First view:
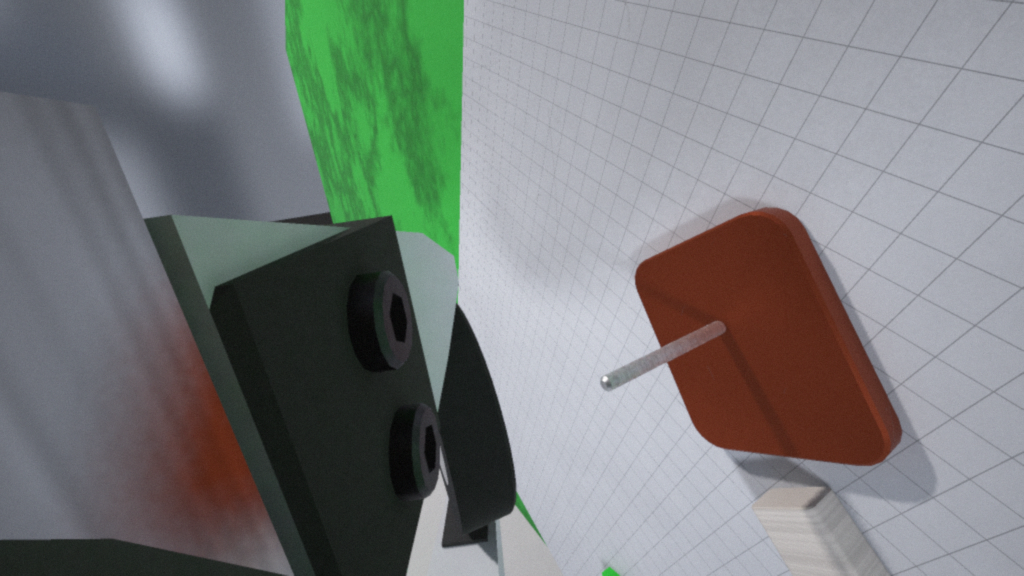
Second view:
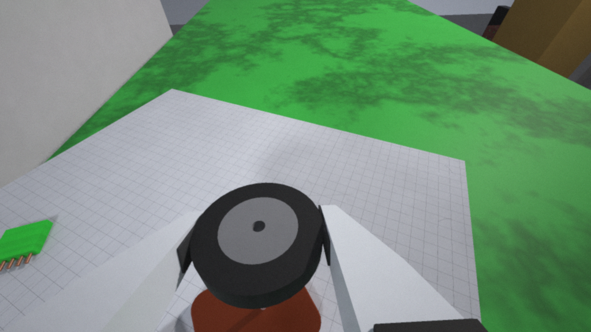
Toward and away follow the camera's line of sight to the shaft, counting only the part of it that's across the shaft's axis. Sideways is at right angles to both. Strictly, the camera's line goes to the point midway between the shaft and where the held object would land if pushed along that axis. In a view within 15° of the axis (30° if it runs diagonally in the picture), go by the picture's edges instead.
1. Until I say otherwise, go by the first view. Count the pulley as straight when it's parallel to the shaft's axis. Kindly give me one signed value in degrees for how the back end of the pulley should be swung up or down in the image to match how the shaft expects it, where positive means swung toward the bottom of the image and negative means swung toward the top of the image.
+5°
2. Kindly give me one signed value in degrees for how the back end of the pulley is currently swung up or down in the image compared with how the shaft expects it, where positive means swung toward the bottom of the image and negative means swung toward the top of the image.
-5°
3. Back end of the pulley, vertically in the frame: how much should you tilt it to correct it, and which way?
5°, down
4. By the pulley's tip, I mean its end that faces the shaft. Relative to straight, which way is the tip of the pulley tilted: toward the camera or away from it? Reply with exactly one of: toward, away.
toward
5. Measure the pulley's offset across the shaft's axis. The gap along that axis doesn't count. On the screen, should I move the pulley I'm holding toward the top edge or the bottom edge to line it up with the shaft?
bottom
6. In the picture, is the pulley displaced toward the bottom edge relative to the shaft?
No
